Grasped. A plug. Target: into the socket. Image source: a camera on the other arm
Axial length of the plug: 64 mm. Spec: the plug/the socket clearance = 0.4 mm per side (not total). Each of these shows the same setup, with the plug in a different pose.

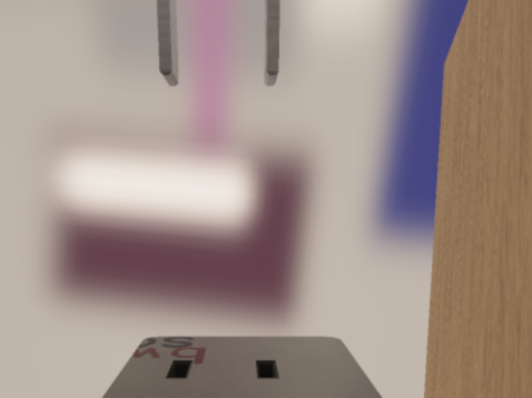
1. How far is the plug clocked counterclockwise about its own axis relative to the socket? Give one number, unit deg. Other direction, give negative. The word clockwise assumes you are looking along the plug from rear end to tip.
0
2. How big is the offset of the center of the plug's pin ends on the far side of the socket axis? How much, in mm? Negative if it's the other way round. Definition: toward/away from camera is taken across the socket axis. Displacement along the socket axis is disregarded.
0.0
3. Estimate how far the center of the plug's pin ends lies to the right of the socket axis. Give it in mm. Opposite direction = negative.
0.0

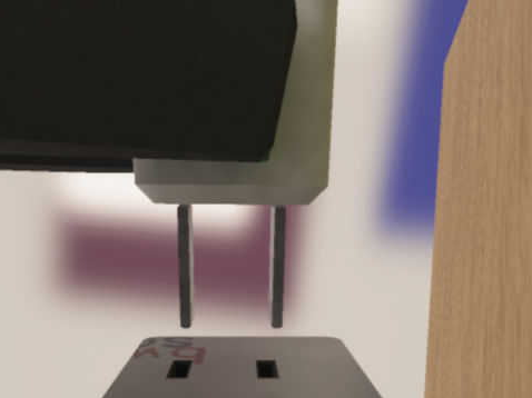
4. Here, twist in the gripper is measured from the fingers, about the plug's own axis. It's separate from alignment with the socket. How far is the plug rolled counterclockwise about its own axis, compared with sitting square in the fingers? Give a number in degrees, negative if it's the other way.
0
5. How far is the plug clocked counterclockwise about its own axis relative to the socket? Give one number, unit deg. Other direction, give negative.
+1
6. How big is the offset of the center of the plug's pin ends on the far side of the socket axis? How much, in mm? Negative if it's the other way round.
+1.3
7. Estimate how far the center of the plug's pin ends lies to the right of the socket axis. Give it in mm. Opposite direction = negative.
+1.2
